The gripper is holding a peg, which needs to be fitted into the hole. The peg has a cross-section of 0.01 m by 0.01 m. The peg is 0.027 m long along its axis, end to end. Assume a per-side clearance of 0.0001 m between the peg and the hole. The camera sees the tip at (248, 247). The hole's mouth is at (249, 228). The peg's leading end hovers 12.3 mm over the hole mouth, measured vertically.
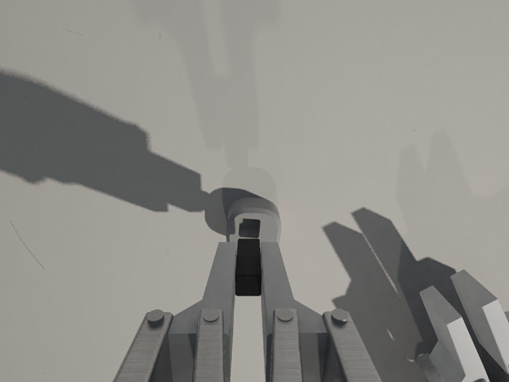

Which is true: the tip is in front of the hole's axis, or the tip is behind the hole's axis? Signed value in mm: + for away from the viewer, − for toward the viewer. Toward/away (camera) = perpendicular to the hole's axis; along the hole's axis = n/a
3.4
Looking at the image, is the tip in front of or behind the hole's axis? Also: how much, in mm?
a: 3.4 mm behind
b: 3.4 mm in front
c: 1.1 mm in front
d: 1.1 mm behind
a
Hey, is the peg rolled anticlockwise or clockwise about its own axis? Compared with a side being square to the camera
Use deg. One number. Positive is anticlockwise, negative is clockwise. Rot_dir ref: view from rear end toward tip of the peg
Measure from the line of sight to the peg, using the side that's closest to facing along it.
0
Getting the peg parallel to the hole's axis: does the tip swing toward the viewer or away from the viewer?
away
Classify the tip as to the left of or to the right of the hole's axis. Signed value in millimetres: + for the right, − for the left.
-0.3
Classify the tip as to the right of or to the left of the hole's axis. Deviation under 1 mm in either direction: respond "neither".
neither
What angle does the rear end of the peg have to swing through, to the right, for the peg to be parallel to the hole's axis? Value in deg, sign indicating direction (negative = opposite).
0
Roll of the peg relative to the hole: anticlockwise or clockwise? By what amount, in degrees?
anticlockwise, 4 degrees
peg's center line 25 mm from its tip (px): (248, 282)
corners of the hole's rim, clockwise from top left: (239, 218), (260, 219), (258, 238), (238, 236)
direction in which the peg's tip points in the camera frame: [-0.02, -0.37, 0.93]
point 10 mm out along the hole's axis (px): (249, 238)
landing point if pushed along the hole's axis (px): (248, 234)
